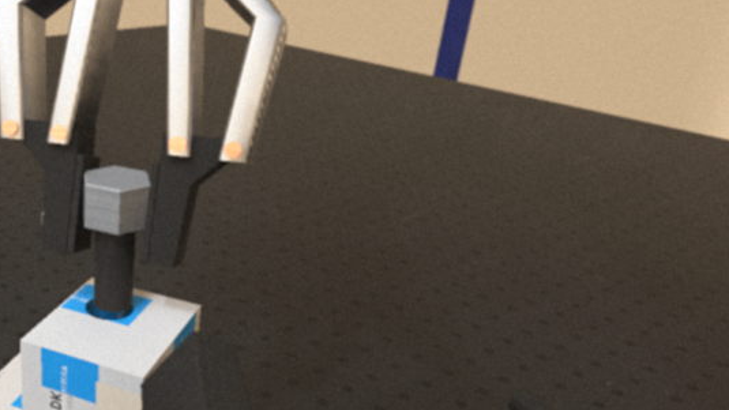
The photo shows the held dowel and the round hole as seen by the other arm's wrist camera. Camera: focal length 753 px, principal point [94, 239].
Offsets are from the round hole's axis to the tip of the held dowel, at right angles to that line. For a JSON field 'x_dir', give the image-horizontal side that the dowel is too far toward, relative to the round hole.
right
